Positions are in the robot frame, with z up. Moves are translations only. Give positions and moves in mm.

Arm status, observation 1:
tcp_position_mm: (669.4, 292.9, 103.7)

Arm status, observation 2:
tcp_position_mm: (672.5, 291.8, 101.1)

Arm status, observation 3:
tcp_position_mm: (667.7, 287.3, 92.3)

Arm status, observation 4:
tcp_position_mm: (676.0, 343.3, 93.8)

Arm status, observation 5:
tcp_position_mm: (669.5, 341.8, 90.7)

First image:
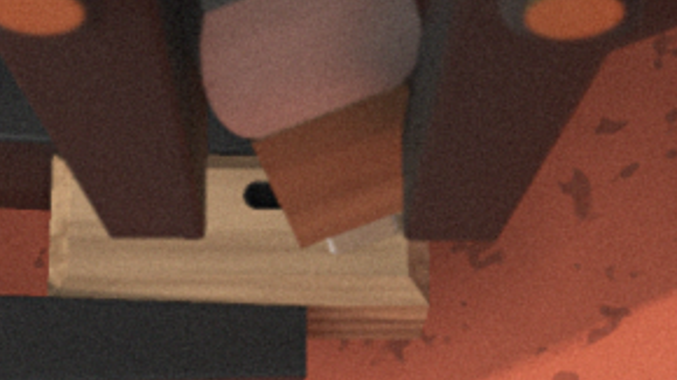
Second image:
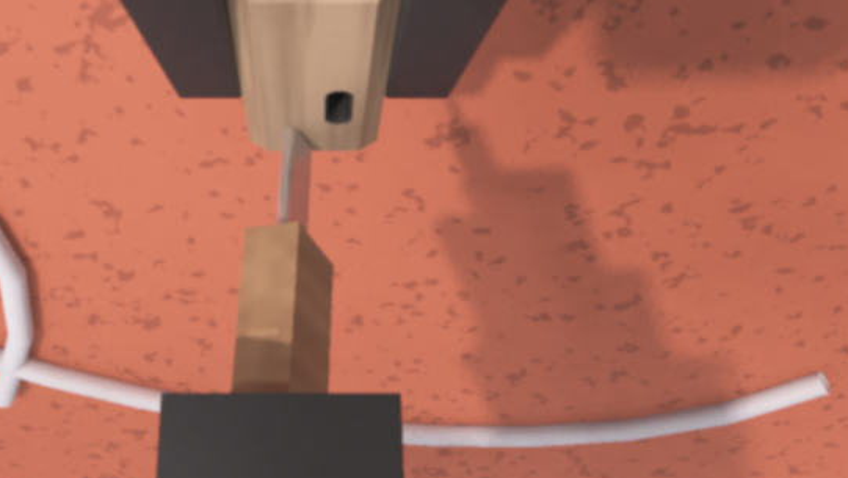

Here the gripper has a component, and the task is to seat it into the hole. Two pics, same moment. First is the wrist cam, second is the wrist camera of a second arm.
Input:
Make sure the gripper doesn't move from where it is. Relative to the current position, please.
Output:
(0.0, 0.0, 0.0)
